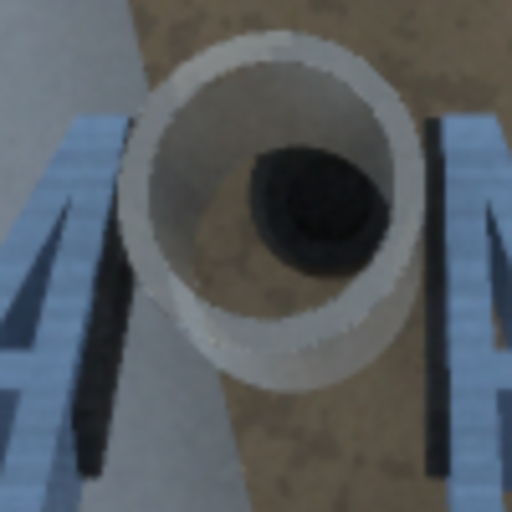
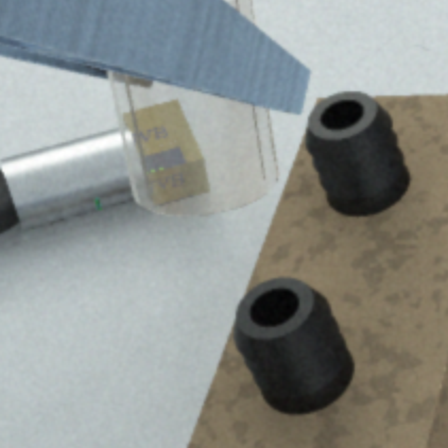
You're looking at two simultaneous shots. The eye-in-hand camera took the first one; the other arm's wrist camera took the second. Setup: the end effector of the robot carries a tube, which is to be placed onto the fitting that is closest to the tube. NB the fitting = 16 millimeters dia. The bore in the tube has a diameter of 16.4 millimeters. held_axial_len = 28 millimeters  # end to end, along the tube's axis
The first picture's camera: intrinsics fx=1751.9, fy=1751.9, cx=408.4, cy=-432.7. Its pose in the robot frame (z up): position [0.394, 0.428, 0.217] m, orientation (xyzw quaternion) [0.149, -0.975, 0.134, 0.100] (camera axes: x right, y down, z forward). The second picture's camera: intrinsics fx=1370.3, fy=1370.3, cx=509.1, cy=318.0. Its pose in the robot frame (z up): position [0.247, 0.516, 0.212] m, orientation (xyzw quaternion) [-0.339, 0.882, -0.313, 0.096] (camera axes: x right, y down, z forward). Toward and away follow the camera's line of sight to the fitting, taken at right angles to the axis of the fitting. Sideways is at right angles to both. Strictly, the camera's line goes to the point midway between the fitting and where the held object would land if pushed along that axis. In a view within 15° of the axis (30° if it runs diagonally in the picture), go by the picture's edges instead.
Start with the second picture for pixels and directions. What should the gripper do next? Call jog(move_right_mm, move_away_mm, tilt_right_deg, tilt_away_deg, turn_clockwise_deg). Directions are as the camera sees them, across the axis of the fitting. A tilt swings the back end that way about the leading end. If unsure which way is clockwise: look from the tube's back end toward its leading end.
jog(1.0, -1.8, -14, -13, 0)
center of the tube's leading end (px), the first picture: (295, 252)
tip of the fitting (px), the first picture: (329, 199)
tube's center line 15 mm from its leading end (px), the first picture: (284, 219)
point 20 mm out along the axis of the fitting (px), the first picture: (323, 242)
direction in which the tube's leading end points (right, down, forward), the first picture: [0.00, 0.50, 0.87]
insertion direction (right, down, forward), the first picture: [-0.02, 0.18, 0.98]
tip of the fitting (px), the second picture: (274, 307)
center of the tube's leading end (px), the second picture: (206, 184)
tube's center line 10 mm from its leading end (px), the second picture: (194, 118)
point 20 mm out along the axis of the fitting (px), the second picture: (231, 217)
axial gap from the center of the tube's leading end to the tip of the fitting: 26 mm
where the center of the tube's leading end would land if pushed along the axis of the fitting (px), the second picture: (264, 302)
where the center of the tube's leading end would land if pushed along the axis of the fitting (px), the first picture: (308, 195)
